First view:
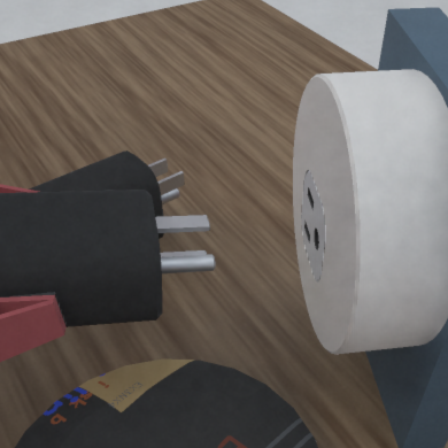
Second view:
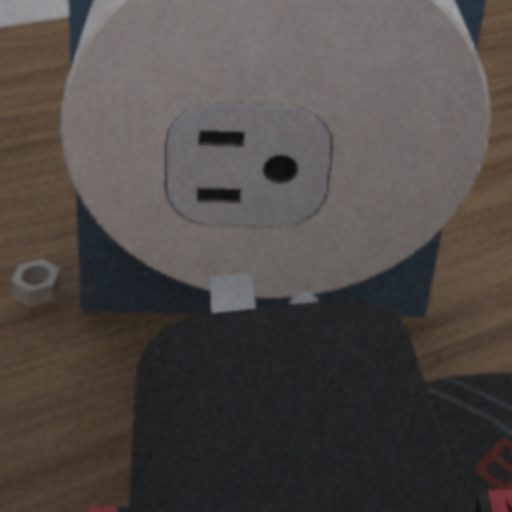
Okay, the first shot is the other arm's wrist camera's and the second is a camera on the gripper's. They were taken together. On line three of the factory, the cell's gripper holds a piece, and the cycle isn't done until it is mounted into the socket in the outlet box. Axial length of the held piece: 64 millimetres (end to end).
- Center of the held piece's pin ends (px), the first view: [210, 250]
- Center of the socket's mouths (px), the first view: [312, 226]
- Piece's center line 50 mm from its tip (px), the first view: [30, 259]
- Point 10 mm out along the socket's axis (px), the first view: [279, 228]
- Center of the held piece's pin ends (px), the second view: [266, 307]
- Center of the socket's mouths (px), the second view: [248, 168]
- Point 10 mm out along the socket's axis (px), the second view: [248, 203]
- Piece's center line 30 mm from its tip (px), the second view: [286, 461]
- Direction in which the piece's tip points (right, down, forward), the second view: [-0.14, -0.39, 0.91]
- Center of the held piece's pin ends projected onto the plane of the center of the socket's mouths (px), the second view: [263, 185]
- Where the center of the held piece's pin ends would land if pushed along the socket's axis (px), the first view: [313, 242]

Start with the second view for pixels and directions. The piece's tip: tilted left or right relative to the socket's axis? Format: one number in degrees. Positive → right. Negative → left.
-4

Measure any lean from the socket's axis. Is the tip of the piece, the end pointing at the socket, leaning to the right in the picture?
No

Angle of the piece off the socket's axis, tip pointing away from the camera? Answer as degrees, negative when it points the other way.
5

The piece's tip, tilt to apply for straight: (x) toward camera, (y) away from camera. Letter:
x

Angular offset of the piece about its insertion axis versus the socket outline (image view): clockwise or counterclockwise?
counterclockwise

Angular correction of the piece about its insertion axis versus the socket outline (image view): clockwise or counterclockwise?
clockwise

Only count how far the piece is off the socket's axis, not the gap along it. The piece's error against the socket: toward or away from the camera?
Away

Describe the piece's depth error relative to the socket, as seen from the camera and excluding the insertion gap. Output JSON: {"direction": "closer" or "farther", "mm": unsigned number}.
{"direction": "farther", "mm": 3.9}

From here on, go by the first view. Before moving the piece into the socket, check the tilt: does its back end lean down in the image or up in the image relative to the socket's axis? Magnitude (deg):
Up, 2°

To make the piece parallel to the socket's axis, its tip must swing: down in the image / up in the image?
Up
